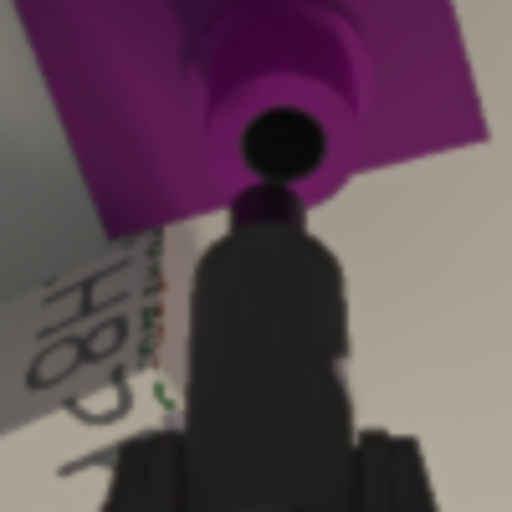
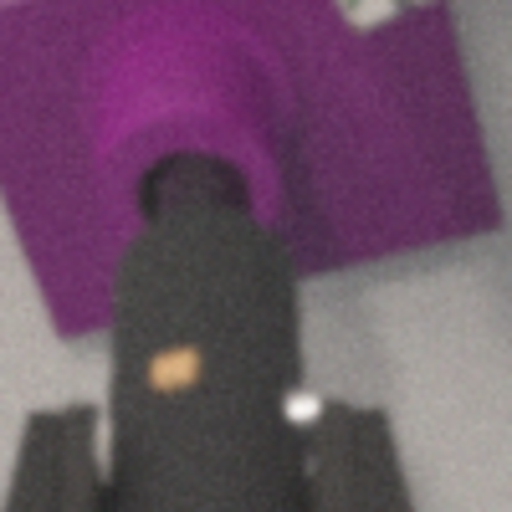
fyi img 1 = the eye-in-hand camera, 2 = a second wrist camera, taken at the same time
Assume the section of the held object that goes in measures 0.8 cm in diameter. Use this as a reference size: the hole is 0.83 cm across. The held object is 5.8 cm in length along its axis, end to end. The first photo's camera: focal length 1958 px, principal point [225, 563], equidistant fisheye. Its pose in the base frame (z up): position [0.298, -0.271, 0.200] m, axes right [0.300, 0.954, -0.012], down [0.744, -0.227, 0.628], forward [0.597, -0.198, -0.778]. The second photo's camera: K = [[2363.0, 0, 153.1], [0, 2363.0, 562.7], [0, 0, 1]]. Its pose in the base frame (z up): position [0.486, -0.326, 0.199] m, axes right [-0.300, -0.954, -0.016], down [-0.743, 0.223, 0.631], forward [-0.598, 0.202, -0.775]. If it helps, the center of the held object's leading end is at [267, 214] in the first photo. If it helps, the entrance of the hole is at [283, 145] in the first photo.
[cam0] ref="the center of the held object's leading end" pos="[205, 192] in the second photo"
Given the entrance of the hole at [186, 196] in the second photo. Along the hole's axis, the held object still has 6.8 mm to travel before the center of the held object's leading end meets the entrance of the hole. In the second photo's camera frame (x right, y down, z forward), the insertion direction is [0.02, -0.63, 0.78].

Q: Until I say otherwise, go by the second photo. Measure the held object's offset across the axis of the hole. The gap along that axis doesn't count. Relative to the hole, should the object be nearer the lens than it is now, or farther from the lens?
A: Farther
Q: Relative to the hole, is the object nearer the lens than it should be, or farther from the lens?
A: Nearer
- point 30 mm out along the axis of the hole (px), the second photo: [184, 395]
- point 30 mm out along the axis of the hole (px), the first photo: [287, 296]
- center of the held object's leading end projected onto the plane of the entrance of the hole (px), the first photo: [267, 182]
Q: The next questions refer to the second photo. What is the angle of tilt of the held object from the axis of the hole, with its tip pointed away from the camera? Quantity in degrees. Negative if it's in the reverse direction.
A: 0
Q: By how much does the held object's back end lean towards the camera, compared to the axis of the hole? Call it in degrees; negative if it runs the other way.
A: 0
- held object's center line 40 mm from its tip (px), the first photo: [269, 445]
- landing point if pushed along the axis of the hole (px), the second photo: [205, 152]
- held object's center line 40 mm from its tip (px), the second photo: [207, 481]
